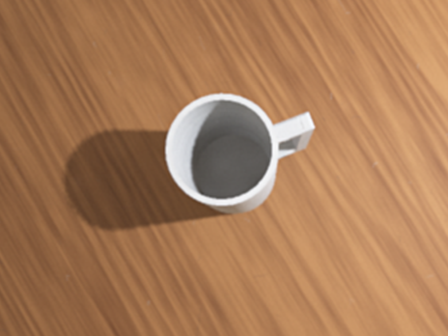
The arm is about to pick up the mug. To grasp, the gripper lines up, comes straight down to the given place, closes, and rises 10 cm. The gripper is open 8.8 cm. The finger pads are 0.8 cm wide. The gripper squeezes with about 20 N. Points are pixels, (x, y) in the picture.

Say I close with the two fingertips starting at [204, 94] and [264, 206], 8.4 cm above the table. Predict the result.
It's held firmly, and lifts cleanly.
